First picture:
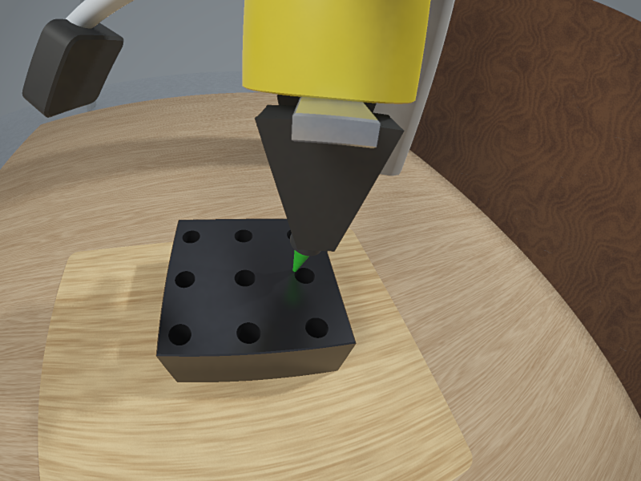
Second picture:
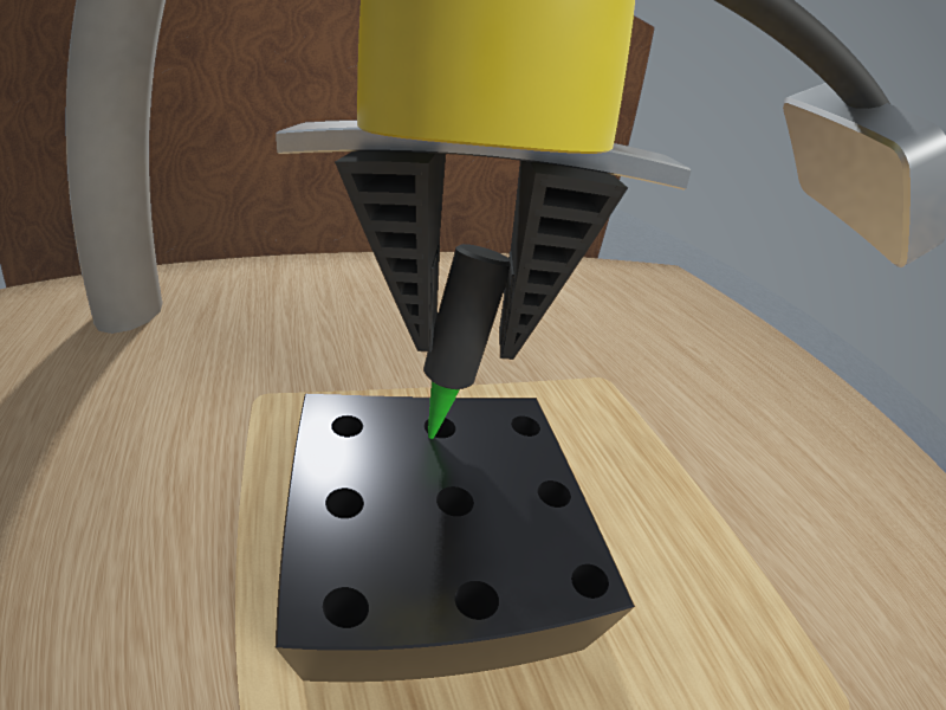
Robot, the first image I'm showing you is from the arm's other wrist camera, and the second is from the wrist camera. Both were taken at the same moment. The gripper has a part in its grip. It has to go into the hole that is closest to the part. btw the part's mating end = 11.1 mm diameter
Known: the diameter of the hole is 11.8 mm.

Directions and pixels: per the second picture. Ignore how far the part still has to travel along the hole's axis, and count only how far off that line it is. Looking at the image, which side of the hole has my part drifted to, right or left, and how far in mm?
Left, 2.7 mm
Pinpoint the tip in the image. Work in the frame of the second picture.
[430, 436]
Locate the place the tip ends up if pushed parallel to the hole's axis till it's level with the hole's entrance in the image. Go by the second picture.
[430, 437]
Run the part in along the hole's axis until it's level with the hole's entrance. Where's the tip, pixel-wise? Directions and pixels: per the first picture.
[294, 270]
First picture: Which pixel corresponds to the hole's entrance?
[304, 275]
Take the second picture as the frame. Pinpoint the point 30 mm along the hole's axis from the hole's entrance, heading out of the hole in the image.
[451, 359]
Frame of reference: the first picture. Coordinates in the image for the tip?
[294, 270]
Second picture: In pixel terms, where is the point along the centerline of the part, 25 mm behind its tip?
[448, 377]
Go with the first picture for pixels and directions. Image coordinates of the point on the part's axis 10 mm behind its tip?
[298, 260]
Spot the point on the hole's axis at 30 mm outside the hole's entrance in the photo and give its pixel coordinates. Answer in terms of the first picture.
[313, 237]
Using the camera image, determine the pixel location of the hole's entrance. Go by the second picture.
[439, 427]
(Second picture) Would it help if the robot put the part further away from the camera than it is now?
Yes
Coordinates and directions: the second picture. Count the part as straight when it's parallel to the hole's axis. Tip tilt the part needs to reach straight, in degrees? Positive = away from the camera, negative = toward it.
+7°
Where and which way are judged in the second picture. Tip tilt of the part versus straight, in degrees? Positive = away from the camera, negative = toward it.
-7°
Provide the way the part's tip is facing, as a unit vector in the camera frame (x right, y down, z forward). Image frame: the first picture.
[-0.29, 0.62, 0.72]
